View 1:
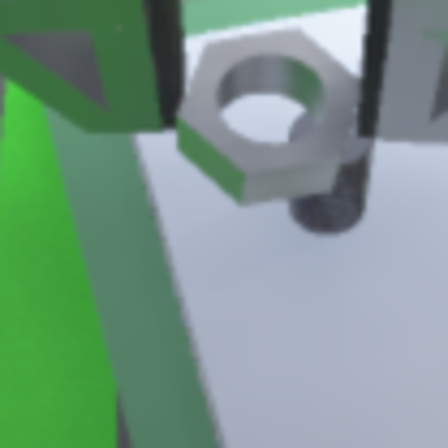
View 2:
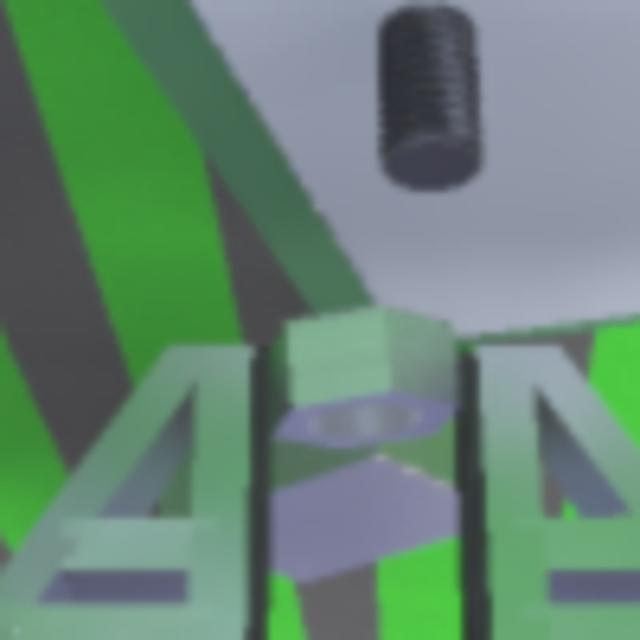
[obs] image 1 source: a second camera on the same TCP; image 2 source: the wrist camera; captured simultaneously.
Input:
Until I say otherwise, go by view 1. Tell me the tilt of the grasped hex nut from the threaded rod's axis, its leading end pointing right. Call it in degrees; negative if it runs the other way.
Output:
-5

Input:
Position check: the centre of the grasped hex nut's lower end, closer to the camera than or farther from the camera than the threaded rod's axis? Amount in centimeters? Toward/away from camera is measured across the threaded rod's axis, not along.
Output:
0.58 cm closer

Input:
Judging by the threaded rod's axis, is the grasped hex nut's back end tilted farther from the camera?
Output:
No

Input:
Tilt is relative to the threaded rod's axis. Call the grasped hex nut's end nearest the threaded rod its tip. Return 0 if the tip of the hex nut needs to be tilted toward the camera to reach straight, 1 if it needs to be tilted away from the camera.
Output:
0
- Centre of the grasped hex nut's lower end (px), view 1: [266, 136]
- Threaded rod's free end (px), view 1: [331, 134]
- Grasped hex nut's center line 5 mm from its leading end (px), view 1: [272, 98]
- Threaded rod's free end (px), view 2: [431, 167]
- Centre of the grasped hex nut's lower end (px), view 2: [357, 336]
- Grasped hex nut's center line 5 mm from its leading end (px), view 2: [365, 419]
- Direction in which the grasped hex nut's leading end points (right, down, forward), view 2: [-0.08, -0.97, 0.24]
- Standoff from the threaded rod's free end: 0.77 cm
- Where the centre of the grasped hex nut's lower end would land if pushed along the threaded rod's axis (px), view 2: [356, 219]
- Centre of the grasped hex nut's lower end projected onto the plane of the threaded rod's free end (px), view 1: [266, 199]
